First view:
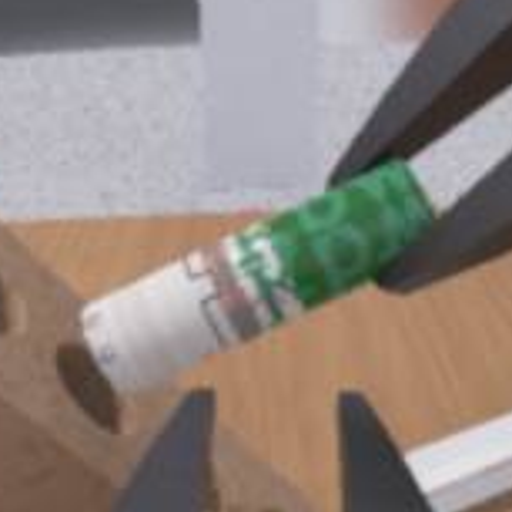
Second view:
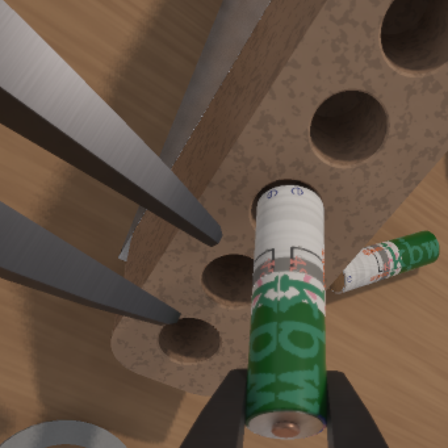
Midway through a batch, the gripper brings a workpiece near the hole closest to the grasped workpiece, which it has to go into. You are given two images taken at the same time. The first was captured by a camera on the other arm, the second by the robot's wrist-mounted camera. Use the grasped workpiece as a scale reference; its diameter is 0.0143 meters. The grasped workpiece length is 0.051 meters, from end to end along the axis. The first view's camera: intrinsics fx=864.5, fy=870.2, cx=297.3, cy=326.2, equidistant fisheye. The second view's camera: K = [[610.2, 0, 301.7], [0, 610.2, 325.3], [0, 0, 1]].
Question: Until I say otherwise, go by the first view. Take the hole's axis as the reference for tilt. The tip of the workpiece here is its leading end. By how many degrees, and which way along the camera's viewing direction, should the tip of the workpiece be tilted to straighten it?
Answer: 11.7° away from the camera
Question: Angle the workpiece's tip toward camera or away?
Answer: away
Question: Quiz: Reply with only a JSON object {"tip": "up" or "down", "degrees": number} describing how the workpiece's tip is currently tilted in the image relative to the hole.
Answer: {"tip": "up", "degrees": 14.2}
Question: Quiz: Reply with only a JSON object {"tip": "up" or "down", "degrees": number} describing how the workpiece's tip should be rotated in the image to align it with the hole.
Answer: {"tip": "down", "degrees": 14.2}
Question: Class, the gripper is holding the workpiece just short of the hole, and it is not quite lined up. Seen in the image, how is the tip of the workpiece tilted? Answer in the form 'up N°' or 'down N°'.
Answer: up 14.2°
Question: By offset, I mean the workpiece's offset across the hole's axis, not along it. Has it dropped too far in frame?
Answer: No
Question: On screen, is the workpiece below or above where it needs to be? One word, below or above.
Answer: above
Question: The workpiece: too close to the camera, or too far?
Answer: Too close
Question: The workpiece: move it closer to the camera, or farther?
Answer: Farther
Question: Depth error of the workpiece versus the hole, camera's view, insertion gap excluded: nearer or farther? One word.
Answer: nearer
